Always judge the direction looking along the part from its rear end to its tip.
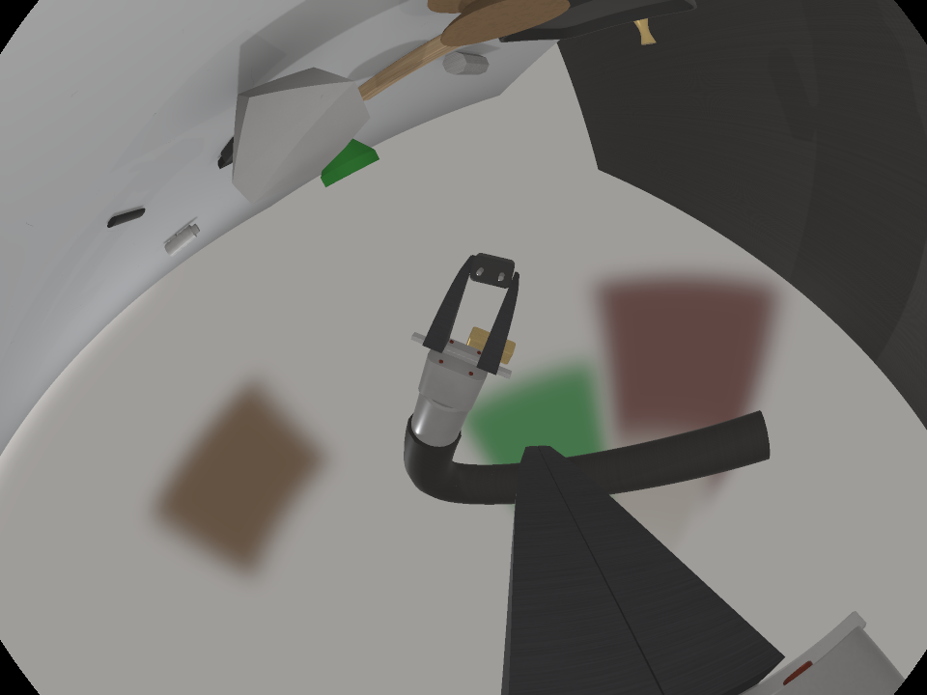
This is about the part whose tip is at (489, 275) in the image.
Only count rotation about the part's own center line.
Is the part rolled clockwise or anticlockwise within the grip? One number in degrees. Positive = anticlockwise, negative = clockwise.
-8
